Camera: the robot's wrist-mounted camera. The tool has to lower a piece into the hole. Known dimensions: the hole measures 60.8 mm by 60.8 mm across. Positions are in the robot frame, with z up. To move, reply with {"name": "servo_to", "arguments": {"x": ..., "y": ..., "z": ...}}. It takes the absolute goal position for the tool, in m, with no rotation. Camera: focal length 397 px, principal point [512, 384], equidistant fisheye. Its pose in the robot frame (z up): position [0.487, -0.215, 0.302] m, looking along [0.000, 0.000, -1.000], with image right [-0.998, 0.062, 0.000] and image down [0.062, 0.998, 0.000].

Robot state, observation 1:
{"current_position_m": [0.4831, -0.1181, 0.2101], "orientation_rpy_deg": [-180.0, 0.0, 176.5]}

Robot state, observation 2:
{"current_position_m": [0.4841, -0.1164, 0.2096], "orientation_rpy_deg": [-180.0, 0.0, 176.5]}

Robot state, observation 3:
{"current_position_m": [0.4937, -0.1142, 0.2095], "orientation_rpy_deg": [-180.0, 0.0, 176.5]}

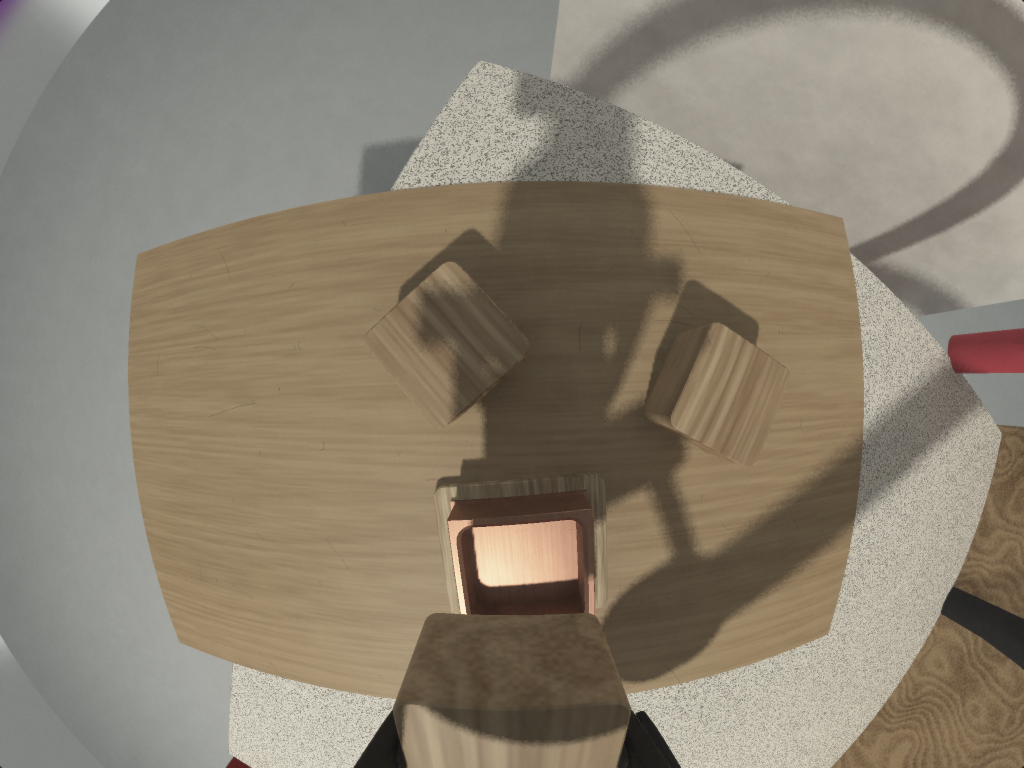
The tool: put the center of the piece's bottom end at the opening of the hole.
{"name": "servo_to", "arguments": {"x": 0.4868, "y": -0.1174, "z": 0.1378}}

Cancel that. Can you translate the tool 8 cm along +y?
{"name": "servo_to", "arguments": {"x": 0.4937, "y": -0.0342, "z": 0.2095}}

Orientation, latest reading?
[-180.0, 0.0, 176.5]

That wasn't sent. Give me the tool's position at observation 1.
[0.4831, -0.1181, 0.2101]
